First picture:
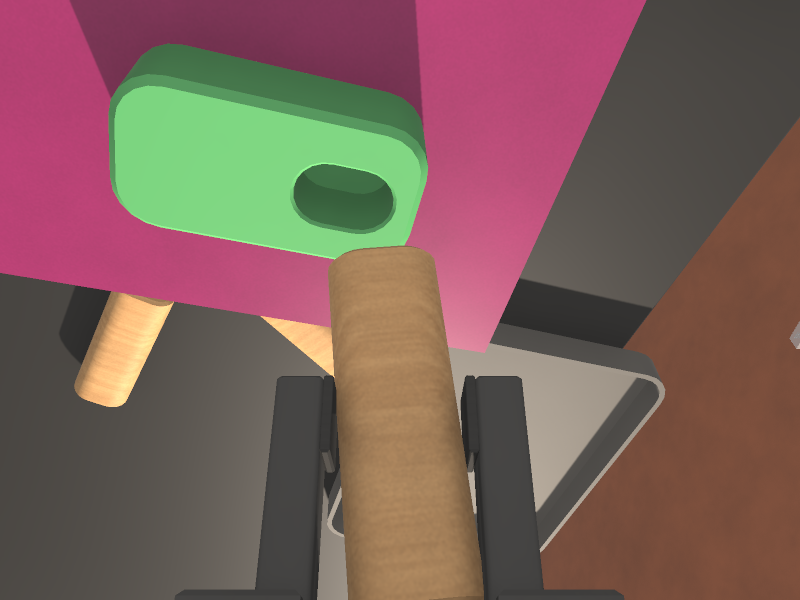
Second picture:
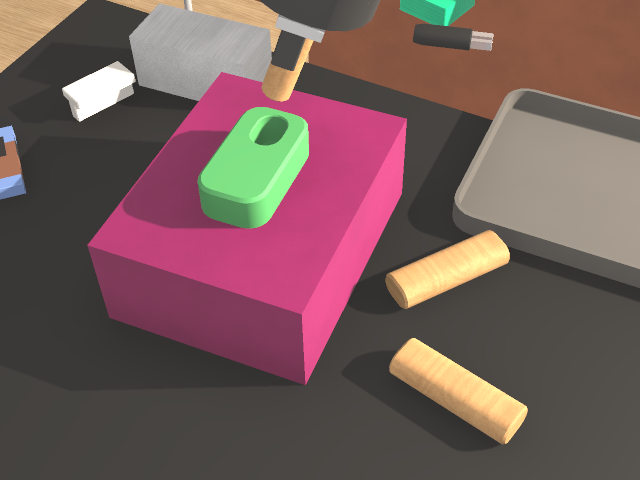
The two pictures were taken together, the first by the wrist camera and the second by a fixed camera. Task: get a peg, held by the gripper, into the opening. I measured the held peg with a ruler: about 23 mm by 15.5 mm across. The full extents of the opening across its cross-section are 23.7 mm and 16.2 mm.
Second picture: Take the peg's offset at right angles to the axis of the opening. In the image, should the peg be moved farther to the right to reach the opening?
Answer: No
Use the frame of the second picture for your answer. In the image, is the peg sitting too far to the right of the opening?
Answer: Yes
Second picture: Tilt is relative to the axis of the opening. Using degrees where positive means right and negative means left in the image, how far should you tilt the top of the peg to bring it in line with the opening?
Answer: -21°
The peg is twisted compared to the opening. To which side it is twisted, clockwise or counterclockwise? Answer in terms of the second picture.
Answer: Counterclockwise
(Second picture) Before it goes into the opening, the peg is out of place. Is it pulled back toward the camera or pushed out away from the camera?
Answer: Pushed out
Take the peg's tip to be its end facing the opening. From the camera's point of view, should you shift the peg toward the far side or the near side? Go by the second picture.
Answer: The near side
